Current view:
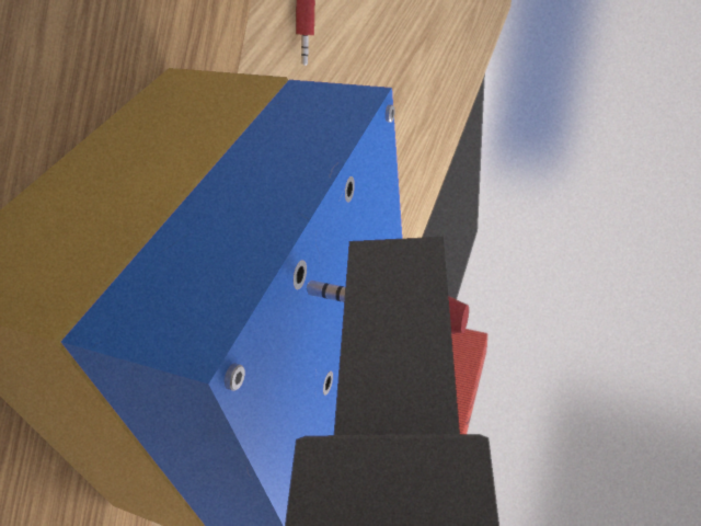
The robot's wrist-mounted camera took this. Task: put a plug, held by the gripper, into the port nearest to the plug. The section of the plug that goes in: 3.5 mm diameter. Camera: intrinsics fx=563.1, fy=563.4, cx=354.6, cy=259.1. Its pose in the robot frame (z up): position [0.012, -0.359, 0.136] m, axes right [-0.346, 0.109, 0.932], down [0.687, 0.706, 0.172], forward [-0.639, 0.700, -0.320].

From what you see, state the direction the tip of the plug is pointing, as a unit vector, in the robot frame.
[-0.05, 0.06, -1.00]
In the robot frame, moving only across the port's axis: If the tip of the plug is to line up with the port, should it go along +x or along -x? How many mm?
-x, 2 mm
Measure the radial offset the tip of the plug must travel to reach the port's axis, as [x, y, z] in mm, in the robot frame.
[-1.8, -1.6, 0.0]
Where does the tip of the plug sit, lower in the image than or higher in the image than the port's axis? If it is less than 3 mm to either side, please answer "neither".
neither
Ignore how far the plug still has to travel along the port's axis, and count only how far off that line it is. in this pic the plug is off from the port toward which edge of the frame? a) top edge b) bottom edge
b
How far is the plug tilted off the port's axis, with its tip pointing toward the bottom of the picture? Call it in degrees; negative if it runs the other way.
0
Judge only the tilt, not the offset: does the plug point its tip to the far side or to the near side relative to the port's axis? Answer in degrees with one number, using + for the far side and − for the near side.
+4
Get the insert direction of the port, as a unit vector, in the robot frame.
[0.00, 0.00, -1.00]
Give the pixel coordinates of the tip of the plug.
(309, 287)
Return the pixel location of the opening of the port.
(300, 274)
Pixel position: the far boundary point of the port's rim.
(303, 275)
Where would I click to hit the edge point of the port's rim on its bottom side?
(298, 283)
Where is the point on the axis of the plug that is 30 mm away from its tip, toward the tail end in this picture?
(434, 312)
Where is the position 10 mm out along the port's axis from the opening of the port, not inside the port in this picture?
(340, 282)
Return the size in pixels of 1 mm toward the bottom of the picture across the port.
4.3
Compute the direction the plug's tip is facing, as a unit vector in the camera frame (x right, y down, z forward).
[-0.91, -0.16, 0.39]
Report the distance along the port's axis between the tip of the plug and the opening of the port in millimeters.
3 mm
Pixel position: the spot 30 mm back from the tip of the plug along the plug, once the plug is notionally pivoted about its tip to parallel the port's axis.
(436, 313)
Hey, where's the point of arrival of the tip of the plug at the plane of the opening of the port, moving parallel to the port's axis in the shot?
(298, 285)
